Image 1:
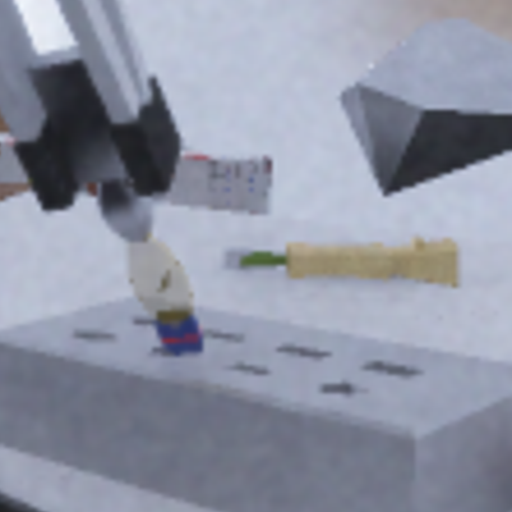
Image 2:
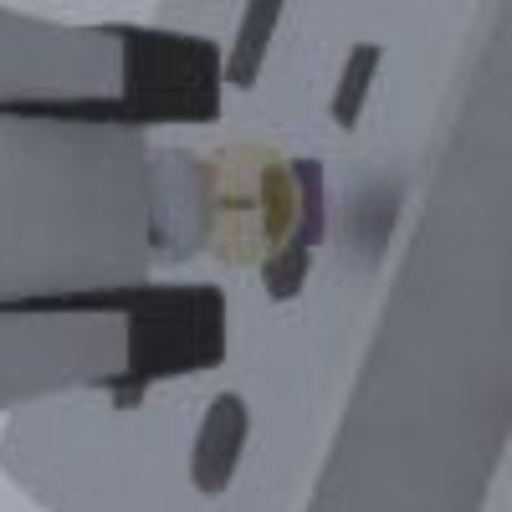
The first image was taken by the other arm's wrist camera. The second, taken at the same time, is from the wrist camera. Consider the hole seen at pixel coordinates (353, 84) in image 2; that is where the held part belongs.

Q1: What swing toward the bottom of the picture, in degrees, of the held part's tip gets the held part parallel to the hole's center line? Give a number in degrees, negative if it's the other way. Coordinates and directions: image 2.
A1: 4

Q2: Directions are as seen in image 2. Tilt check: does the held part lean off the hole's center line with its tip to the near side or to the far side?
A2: far side

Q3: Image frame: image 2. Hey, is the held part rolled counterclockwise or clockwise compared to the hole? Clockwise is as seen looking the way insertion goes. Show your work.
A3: Across its tip, its midline runs from [313, 176] to [314, 227]
Matched to the hole, that would run from [322, 178] to [304, 225]
So it's rolled about 23° counterclockwise
Answer: counterclockwise
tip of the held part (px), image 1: [189, 350]
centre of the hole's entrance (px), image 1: [250, 369]
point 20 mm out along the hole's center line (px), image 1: [251, 261]
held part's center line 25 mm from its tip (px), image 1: [145, 248]
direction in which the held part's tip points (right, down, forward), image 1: [0.41, 0.78, 0.48]
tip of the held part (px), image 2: [313, 202]
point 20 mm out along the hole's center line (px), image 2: [183, 30]
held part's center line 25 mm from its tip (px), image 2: [210, 204]
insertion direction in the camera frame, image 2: [0.74, 0.19, 0.64]
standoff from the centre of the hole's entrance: 2.1 mm
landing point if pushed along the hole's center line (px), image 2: [330, 206]
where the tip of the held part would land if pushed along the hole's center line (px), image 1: [189, 361]

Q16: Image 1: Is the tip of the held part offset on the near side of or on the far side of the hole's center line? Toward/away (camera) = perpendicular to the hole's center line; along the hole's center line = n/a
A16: far side

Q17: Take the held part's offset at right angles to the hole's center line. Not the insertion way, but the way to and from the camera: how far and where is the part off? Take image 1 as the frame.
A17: 4.0 mm too far from the camera

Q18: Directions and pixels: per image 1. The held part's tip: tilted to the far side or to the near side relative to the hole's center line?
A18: far side

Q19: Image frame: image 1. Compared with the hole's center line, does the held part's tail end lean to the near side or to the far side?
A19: near side
